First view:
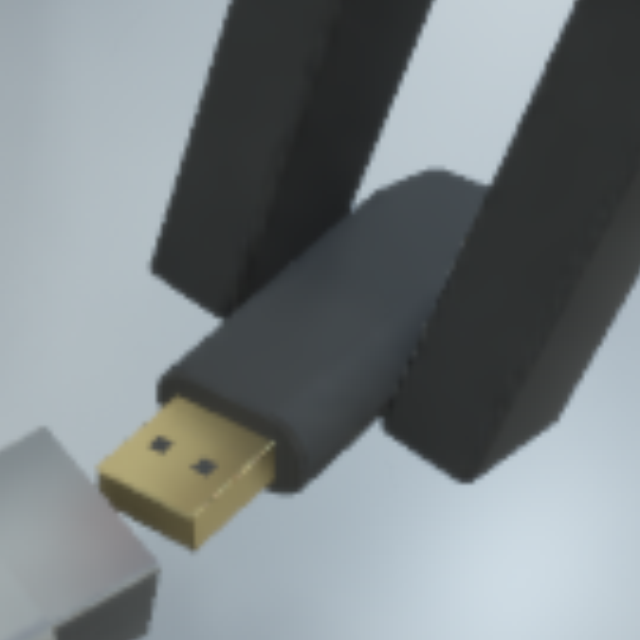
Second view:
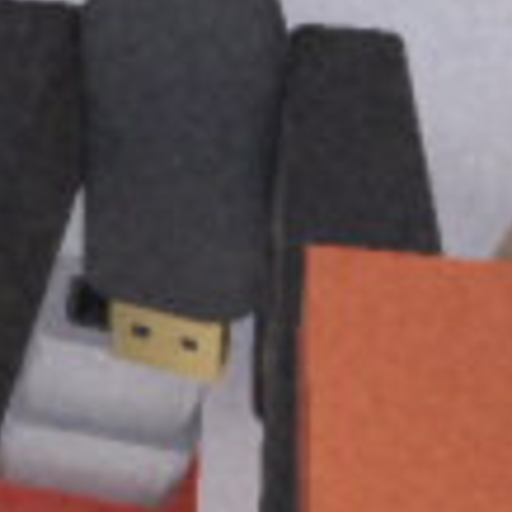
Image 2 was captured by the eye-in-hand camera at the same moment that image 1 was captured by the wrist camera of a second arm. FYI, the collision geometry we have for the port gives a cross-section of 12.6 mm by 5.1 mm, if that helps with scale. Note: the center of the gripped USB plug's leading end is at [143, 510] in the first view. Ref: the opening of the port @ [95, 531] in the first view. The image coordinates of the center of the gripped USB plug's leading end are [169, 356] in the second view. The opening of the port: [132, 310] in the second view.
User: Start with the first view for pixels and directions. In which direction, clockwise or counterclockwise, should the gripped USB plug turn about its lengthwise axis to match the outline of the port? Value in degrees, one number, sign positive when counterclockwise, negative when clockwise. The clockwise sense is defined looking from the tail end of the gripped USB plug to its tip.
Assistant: 14
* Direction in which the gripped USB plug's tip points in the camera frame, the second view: [-0.08, 0.77, 0.63]
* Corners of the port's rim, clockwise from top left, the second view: [79, 281], [188, 303], [185, 339], [74, 317]
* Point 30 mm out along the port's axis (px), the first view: [338, 396]
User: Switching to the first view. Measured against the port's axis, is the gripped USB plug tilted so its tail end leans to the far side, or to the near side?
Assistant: Far side
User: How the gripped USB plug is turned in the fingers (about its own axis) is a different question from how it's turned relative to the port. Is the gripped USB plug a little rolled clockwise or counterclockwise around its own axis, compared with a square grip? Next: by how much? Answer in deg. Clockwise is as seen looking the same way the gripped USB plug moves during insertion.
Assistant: Clockwise, 12°
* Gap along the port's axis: 1.8 mm
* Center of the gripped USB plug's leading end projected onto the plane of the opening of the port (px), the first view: [127, 519]
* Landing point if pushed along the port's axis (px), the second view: [165, 366]
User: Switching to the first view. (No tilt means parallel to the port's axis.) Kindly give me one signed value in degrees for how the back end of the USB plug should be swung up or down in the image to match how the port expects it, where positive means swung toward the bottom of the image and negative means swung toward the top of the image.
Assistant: +11°
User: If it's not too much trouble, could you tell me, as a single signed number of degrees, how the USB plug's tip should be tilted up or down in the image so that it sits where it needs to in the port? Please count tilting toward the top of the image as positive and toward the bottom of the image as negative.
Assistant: +11°
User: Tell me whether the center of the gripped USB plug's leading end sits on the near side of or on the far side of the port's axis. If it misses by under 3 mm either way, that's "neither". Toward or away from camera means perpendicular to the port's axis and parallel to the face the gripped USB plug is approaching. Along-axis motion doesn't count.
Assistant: Near side
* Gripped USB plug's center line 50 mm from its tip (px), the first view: [469, 219]
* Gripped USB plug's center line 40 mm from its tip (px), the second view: [183, 68]
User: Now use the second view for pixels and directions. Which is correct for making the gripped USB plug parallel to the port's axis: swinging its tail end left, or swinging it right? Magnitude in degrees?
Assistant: Right, 13°
